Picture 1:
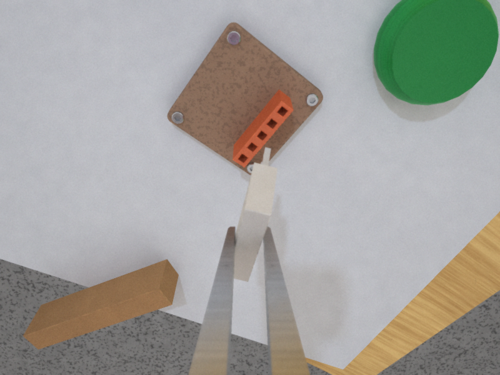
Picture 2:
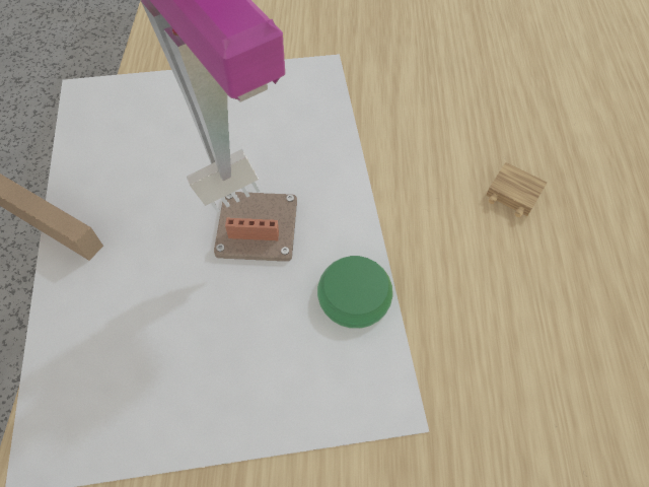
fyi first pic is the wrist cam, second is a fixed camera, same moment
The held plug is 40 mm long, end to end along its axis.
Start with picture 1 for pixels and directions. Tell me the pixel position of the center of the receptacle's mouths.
[262, 136]

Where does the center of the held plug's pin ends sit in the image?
[259, 178]

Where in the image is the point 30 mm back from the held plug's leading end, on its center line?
[250, 229]

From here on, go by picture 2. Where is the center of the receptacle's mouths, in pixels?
[251, 222]

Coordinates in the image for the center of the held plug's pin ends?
[238, 200]

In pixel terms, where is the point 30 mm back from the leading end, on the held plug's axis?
[221, 175]

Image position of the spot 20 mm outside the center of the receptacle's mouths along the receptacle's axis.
[248, 208]

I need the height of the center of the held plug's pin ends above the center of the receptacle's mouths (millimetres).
32.0 mm

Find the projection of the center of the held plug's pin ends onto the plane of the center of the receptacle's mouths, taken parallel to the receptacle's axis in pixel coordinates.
[243, 224]

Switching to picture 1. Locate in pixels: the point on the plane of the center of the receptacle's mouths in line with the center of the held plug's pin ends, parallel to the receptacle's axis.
[258, 147]

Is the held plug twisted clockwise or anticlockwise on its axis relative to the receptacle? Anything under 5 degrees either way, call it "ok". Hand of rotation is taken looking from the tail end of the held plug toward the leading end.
Anticlockwise

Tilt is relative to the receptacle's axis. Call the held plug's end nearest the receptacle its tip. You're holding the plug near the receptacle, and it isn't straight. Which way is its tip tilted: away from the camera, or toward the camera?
toward

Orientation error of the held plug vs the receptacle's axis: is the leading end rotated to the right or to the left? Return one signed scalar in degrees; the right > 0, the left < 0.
9

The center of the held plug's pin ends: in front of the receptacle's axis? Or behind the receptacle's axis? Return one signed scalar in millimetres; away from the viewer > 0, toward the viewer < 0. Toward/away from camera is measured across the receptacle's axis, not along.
5.8

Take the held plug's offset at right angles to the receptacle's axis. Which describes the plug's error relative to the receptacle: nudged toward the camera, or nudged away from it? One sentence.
It's nudged away from the camera.

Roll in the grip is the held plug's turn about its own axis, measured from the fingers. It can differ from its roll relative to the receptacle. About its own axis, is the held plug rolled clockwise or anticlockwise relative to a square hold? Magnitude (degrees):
Clockwise, 11 degrees
